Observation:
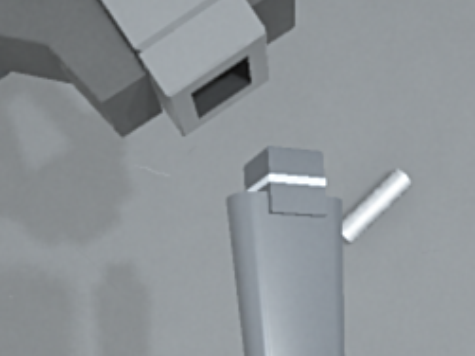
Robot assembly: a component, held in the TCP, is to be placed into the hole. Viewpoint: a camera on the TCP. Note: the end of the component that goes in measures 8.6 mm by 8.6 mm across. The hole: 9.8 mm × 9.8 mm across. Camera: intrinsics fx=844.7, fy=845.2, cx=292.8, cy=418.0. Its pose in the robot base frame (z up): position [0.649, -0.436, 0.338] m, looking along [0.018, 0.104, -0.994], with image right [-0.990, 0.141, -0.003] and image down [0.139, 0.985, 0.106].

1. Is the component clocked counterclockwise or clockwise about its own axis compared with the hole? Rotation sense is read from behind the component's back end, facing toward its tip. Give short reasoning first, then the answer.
Across its tip, its midline runs from (256, 155) to (307, 160)
Matched to the hole, that would run from (254, 159) to (310, 156)
So it's rolled about 27° clockwise
Answer: Clockwise

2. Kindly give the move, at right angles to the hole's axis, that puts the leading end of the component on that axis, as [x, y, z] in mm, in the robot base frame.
[1.1, 0.8, -2.4]

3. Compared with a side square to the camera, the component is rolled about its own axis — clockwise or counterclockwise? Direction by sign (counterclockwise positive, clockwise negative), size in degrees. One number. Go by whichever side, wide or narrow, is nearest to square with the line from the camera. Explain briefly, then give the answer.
Across its tip, its midline runs from (256, 155) to (307, 160)
Square to the camera, that would run from (254, 159) to (310, 156)
So it's rolled about 27° clockwise
Answer: -27

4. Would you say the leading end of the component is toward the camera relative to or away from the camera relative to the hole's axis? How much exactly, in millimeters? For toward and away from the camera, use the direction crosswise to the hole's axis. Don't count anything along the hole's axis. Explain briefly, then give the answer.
Tip at (282, 157), hole at (222, 88)
Gap along the axis ≈ 14.1 mm
Pushed straight in, it lands at (227, 76)
Its miss has a component of 6.0 px toward the camera
Scale that way ≈ 2.65 px/mm
Offset = 6.0 / 2.65 = 2.3 mm
Answer: Toward, 2.3 mm

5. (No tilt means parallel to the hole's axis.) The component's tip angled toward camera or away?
away

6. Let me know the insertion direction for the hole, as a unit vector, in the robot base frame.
[0.44, -0.89, -0.10]

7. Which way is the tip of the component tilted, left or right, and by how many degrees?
Right, 30 degrees

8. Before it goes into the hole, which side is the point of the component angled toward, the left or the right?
It's angled toward the right.

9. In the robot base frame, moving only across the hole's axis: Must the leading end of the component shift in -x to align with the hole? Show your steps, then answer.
Move right ≈ -1.5 mm, along [-0.89, -0.45, 0.09]
Move away from the camera ≈ 2.3 mm, along [-0.13, 0.05, -0.99]
x: -1.5 × -0.89 + 2.3 × -0.13 = 1.0 mm
Answer: No

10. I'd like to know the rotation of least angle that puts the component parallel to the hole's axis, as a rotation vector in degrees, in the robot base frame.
[-1, -4, 30]

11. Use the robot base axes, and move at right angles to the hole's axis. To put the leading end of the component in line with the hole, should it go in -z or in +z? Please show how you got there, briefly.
Move right ≈ -1.5 mm, along [-0.89, -0.45, 0.09]
Move away from the camera ≈ 2.3 mm, along [-0.13, 0.05, -0.99]
z: -1.5 × 0.09 + 2.3 × -0.99 = -2.4 mm
Answer: -z

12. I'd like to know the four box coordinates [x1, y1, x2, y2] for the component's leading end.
[245, 145, 320, 169]

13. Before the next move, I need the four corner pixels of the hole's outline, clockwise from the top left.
(190, 93), (248, 54), (252, 83), (198, 119)

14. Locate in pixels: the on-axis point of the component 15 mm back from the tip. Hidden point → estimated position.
(289, 262)

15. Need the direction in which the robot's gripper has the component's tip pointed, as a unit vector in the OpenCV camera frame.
[-0.07, -1.00, 0.02]

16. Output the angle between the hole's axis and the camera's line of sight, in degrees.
69°

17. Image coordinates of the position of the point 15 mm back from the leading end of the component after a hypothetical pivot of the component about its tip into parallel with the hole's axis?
(341, 244)
